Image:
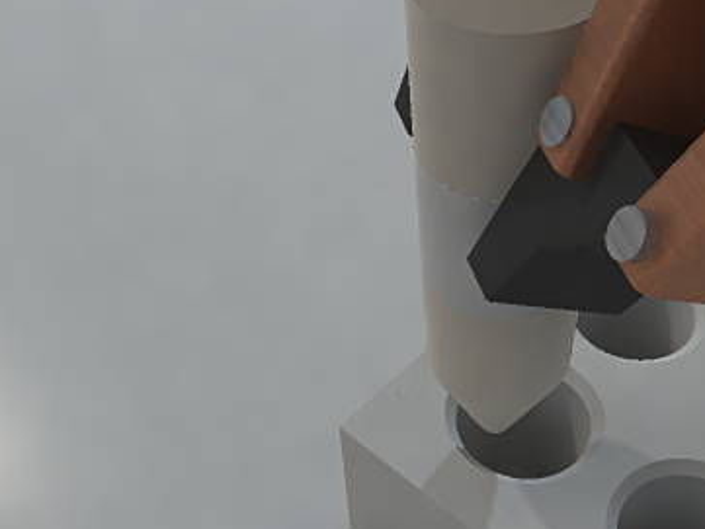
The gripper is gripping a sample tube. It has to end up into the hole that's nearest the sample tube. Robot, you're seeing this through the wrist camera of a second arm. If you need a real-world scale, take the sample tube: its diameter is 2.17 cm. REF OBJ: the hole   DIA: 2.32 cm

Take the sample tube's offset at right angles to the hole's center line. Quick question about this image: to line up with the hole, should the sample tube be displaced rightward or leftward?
It should be displaced rightward.

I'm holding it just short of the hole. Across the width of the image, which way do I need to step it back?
To the right.

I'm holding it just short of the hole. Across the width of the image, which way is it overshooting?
To the left.

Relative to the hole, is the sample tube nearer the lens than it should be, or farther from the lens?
Nearer

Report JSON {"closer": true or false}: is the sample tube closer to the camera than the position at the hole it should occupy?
{"closer": true}

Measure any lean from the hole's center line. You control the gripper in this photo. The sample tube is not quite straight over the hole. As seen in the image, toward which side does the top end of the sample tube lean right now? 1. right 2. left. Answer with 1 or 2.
2

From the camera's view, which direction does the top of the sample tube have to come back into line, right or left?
Right

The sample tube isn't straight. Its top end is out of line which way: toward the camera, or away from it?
toward
